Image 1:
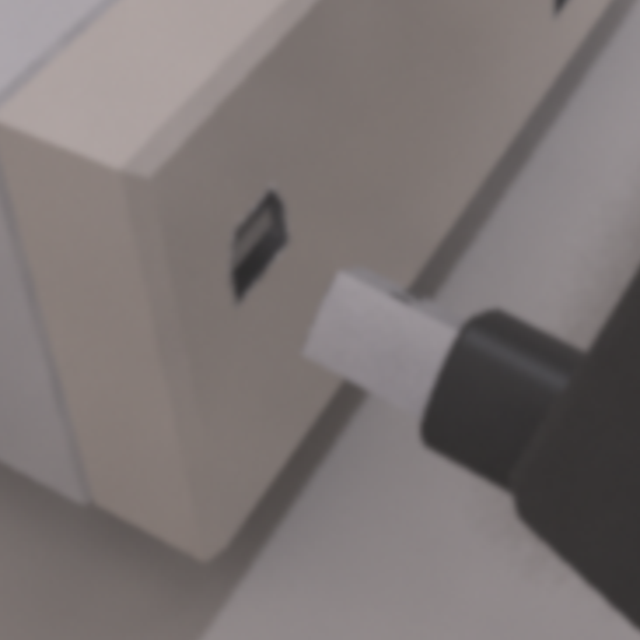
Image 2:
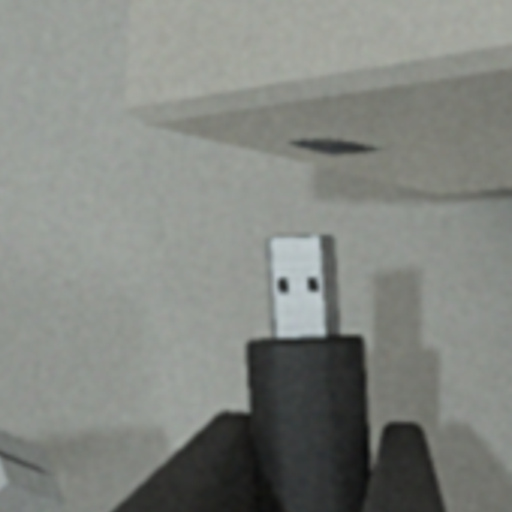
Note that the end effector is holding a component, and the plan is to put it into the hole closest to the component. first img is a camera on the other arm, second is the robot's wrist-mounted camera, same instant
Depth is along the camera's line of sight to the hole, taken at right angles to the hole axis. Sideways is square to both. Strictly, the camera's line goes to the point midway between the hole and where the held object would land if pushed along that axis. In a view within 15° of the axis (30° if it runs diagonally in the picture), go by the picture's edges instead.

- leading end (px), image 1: [332, 307]
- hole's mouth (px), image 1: [258, 241]
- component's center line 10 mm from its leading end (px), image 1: [435, 361]
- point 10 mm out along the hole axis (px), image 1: [352, 279]
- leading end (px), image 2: [298, 236]
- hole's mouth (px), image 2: [332, 146]
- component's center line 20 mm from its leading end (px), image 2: [309, 403]
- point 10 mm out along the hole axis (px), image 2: [327, 231]
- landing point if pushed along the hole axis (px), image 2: [303, 147]
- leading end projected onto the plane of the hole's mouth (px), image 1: [231, 265]
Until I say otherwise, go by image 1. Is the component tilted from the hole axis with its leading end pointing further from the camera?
no
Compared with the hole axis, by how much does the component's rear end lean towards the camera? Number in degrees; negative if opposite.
-7.2
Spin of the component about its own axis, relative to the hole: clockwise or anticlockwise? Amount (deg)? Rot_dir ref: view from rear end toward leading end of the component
42.4 degrees clockwise
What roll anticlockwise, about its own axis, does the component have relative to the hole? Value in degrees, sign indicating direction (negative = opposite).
-42.4
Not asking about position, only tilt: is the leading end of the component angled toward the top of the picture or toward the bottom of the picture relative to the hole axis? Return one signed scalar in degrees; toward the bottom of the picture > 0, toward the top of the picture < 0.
-4.7
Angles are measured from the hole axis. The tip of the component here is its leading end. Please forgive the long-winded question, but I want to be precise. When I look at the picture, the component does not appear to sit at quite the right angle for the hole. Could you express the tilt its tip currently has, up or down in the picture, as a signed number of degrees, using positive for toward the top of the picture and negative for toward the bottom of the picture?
+4.7°
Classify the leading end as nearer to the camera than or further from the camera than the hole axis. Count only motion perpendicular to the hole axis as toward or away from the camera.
nearer
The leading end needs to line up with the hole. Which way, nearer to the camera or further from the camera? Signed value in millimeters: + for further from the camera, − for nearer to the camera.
+3.1
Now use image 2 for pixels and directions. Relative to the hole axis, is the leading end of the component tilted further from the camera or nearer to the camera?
nearer
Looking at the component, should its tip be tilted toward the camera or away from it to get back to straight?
away
